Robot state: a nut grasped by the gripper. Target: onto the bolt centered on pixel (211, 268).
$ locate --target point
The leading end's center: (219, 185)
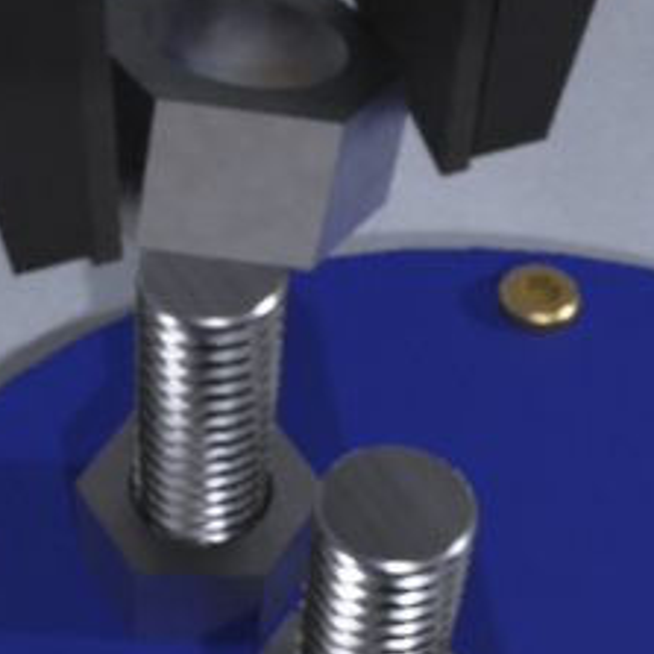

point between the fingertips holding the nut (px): (237, 118)
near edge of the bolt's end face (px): (208, 322)
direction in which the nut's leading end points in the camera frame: [-0.15, 0.71, 0.69]
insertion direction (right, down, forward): [-0.03, 0.54, 0.84]
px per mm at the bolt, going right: 15.5
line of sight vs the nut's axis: 61°
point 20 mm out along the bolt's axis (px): (224, 7)
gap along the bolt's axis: 17.0 mm
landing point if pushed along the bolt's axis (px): (208, 397)

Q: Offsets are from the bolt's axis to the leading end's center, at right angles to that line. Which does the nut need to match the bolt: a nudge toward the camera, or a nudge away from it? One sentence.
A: It needs a nudge away from the camera.

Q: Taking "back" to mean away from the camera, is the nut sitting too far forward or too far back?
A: too far forward

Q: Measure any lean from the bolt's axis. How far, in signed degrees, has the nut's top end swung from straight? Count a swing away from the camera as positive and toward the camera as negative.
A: +13°

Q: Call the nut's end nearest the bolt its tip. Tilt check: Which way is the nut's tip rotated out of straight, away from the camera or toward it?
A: The tip is rotated 13° toward the camera.

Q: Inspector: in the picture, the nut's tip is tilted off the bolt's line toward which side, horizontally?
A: Left
